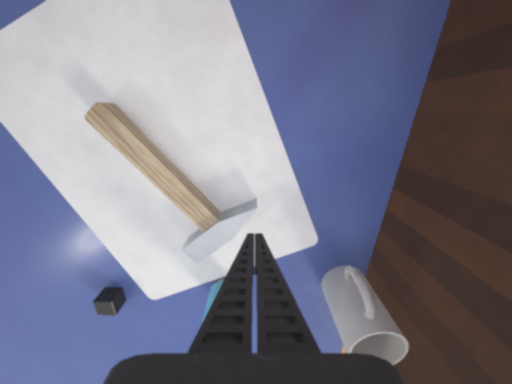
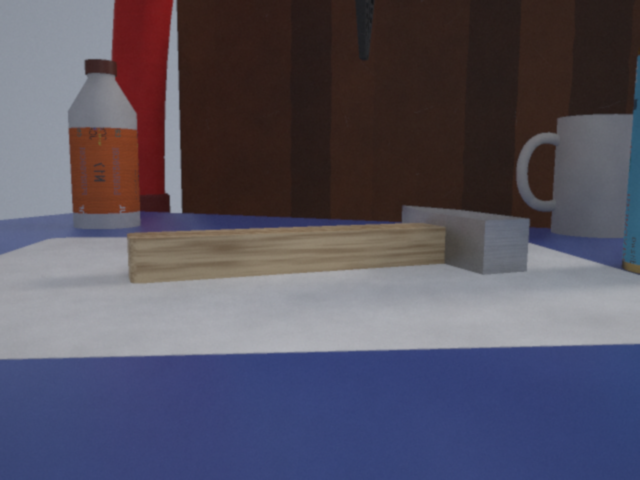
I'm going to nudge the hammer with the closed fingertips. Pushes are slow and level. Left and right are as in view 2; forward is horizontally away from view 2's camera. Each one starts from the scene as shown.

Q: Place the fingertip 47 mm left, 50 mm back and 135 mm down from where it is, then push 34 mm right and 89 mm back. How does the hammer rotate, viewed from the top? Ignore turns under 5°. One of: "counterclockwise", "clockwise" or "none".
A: counterclockwise

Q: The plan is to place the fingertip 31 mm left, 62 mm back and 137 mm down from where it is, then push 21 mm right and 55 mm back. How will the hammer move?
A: It slides, and turns counterclockwise by about 25° (seen from above).

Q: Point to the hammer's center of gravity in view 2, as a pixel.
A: (443, 237)

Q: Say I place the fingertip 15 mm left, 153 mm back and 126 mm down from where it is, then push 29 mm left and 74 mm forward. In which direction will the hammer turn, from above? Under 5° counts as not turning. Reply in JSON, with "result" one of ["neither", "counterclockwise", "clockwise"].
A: {"result": "clockwise"}

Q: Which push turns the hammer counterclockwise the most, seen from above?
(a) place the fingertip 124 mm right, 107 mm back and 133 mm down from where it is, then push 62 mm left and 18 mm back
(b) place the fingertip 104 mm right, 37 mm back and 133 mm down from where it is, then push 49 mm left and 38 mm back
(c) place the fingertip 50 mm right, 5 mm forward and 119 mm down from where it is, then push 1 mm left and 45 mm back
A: (c)

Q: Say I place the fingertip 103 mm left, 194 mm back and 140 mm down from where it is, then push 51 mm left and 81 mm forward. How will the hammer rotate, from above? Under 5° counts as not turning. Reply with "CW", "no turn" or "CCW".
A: CW

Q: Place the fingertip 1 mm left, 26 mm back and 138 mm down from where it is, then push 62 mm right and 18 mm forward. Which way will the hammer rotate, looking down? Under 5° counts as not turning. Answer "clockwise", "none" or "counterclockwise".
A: clockwise

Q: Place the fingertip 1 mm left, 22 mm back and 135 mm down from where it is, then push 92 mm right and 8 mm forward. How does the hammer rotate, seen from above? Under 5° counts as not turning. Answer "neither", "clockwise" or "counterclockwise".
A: clockwise

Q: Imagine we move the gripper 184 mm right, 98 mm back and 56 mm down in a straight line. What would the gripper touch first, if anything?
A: The can

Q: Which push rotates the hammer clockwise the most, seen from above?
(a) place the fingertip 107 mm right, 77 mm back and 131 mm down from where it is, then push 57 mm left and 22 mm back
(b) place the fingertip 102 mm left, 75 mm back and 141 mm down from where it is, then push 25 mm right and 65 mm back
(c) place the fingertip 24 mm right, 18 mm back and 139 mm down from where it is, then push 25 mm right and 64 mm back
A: (a)
